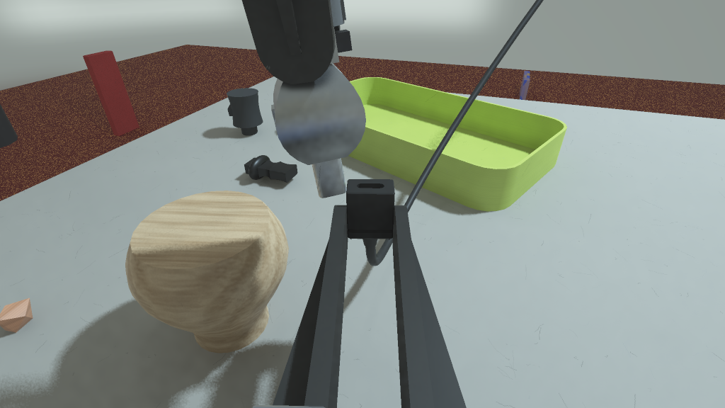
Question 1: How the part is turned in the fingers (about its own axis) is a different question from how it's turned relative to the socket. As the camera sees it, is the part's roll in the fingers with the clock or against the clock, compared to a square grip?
against the clock
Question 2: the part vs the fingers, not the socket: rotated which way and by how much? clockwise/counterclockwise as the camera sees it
counterclockwise, 14°
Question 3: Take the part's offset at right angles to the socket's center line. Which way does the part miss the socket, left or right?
left
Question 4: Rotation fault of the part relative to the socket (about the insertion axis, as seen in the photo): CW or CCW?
CCW
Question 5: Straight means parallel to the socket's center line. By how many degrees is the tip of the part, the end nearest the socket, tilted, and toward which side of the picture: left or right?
7° to the right
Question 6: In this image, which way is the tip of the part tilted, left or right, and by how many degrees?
Right, 7 degrees
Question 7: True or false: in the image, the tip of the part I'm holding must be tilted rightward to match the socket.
False
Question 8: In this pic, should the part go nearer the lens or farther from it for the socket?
Farther
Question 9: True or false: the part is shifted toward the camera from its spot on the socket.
True
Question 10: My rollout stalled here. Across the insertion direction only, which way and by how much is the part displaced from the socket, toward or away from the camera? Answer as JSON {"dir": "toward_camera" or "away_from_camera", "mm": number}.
{"dir": "toward_camera", "mm": 8.5}
